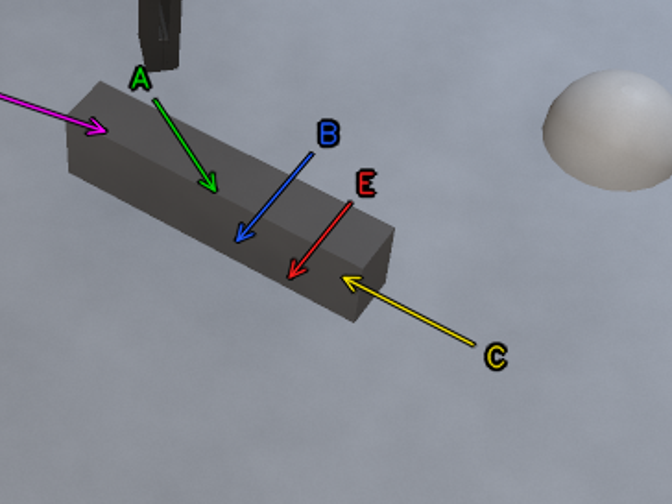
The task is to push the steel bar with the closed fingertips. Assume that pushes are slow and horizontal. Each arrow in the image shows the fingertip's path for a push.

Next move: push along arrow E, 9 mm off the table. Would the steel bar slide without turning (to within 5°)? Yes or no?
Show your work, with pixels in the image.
The push goes from (350, 203) to (290, 276).
In the image, it goes mostly down.
The center of mass is at (223, 198). Projected to the push's height, it's at (223, 209).
The push's line passes right of the center of mass.
Pushing down, right of the center of mass, turns it clockwise.
Answer: No
